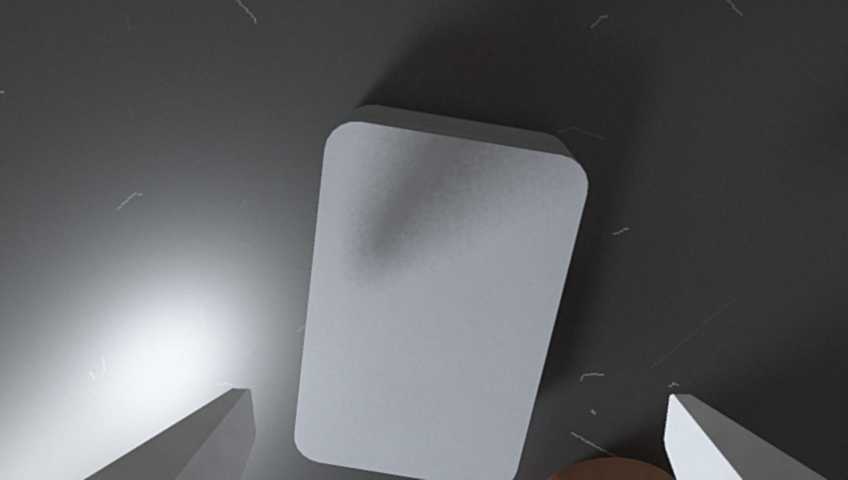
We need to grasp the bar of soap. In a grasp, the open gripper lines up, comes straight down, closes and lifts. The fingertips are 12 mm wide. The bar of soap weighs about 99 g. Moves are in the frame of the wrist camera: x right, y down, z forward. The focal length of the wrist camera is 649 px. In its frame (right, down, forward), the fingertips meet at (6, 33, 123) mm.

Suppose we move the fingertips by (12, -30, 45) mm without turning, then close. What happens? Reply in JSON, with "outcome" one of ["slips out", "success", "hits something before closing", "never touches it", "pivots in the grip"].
{"outcome": "hits something before closing"}

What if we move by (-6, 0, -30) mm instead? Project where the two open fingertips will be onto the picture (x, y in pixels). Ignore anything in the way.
(155, 465) and (701, 476)

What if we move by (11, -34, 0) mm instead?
(310, 233) and (726, 233)
